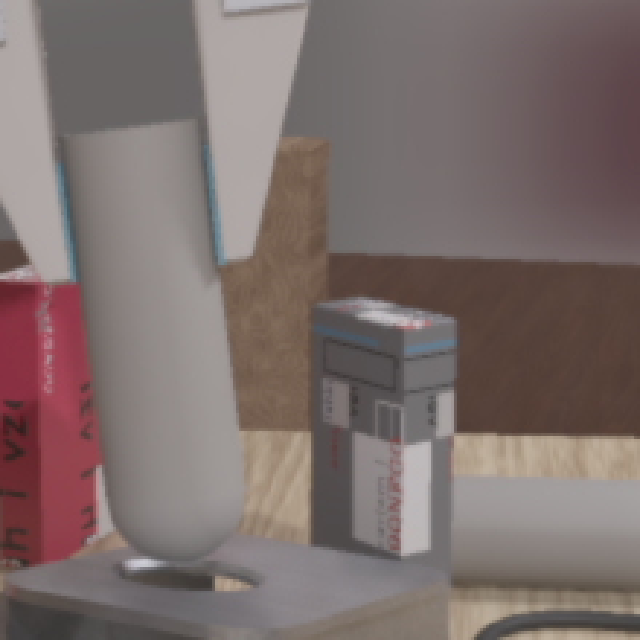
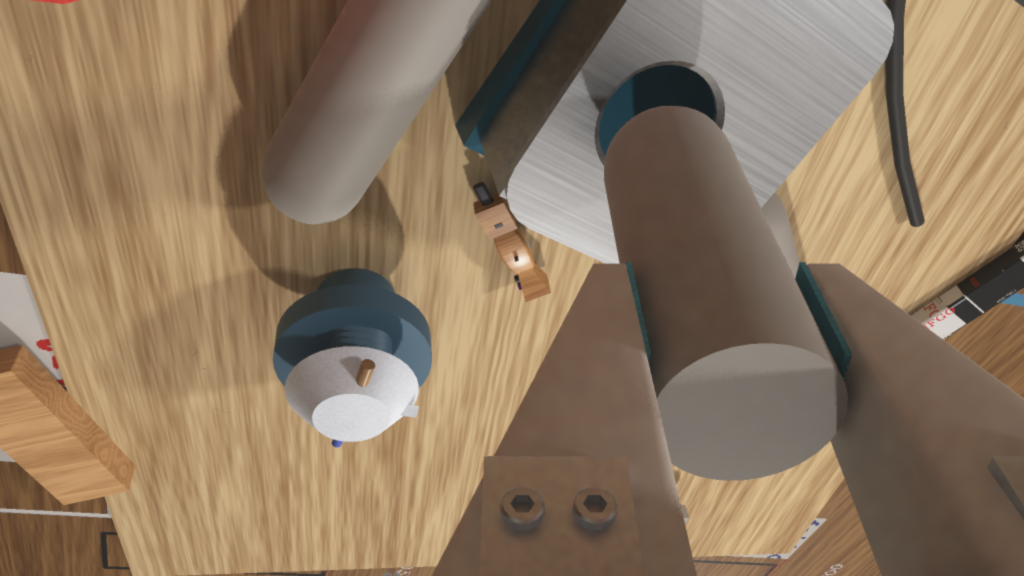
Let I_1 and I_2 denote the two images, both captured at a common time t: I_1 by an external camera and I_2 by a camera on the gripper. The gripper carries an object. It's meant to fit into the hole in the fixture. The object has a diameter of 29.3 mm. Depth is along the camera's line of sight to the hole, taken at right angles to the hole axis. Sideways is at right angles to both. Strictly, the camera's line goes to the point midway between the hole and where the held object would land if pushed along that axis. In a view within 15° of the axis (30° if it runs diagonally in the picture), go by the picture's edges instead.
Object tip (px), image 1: (184, 560)
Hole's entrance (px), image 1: (188, 574)
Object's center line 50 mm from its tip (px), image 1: (154, 324)
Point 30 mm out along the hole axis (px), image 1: (197, 433)
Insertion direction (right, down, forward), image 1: [-0.06, 0.99, 0.13]
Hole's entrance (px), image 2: (660, 126)
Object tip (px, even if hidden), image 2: (659, 142)
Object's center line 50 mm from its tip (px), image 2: (697, 261)
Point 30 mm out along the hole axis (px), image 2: (707, 186)
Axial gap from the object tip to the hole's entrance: 0.0033 m
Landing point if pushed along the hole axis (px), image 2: (654, 136)
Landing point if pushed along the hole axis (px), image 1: (183, 576)
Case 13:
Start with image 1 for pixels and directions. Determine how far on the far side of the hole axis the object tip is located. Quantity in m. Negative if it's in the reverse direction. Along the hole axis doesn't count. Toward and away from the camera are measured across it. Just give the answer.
-0.0025
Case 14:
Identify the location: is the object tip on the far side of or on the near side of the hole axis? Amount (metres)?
Near side, 0.0025 m
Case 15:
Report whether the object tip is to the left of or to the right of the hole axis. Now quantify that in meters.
Left, 0.0011 m
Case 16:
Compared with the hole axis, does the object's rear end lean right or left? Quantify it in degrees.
Left, 11°
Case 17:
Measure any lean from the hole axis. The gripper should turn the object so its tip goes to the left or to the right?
So the tip goes to the left.
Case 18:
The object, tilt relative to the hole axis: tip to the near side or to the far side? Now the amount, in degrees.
Far side, 1°
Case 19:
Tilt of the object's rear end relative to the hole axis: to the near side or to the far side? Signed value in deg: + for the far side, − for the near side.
-1
